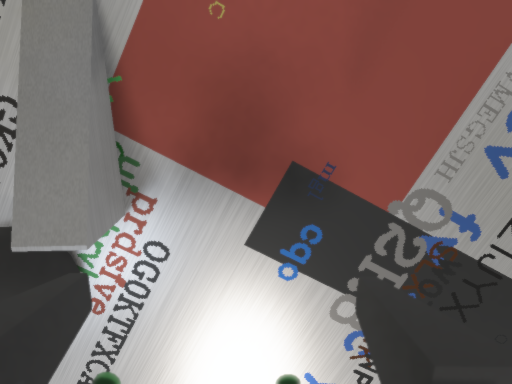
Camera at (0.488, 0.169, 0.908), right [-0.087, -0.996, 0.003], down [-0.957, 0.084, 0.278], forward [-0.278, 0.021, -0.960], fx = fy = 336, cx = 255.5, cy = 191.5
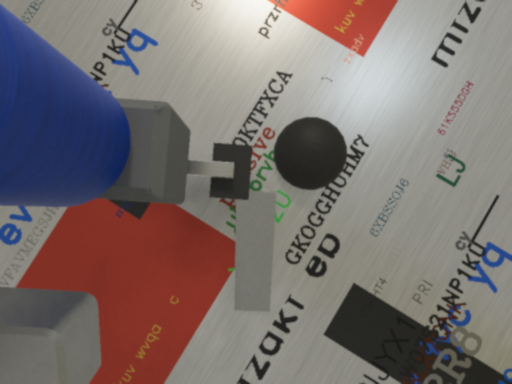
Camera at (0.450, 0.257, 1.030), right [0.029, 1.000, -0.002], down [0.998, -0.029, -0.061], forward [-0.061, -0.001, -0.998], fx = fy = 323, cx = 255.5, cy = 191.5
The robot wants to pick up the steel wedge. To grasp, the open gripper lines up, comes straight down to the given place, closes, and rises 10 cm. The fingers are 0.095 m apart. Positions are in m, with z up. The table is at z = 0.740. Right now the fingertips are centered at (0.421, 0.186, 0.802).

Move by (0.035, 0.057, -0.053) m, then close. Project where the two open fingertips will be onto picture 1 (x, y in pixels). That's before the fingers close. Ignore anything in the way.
(8, 175) and (206, 177)

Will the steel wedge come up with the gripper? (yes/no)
yes

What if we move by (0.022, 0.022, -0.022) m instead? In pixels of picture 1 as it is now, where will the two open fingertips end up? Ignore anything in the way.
(50, 215) and (286, 219)

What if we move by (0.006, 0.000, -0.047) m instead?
(132, 225) and (328, 227)

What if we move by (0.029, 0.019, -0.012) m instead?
(37, 206) and (294, 209)

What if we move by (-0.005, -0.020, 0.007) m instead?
(143, 309) and (422, 313)

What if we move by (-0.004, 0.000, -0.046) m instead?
(136, 245) and (329, 247)

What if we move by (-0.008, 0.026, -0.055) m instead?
(93, 248) and (276, 250)

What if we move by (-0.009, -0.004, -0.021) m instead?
(128, 280) and (351, 282)
